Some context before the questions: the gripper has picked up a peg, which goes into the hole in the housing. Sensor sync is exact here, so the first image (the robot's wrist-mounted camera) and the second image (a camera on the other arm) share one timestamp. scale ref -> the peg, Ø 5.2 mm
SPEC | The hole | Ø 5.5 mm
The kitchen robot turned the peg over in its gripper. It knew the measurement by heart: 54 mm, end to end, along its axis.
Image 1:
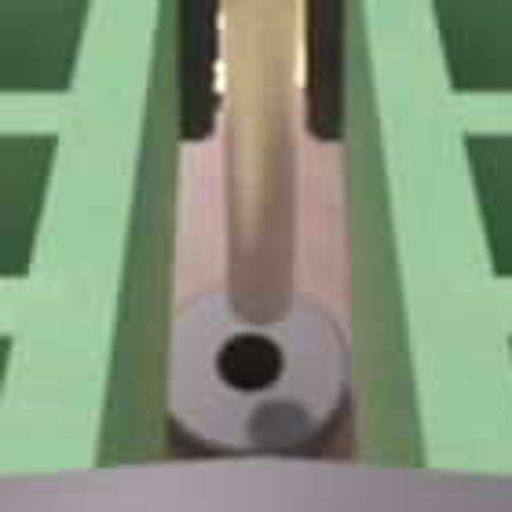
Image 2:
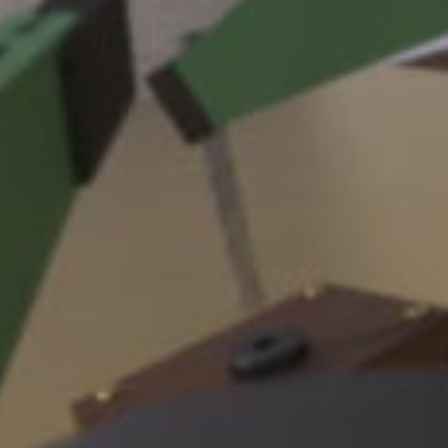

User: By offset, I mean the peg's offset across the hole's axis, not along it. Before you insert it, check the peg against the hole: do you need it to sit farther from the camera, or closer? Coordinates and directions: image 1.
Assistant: Closer
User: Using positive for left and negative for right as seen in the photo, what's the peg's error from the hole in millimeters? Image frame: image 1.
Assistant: -1 mm
